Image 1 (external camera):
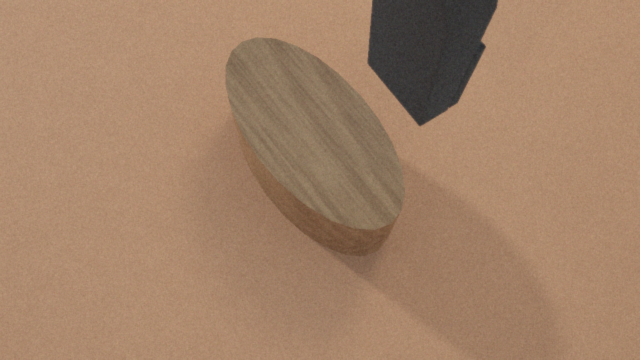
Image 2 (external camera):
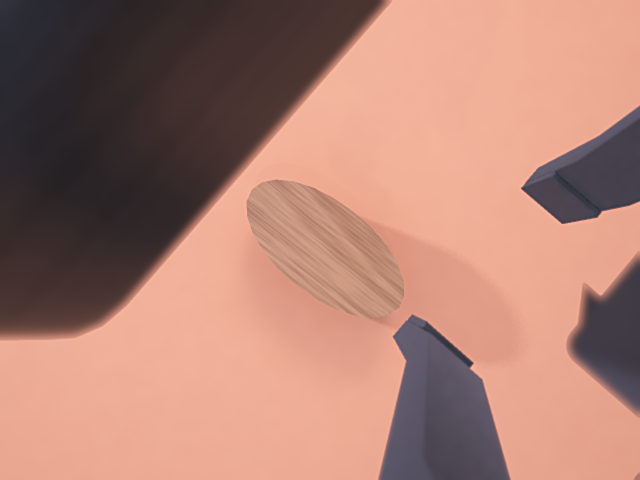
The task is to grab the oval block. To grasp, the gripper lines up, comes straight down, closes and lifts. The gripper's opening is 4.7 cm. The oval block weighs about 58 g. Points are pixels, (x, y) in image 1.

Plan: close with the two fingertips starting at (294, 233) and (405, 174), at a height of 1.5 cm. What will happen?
It's held firmly, and lifts cleanly.
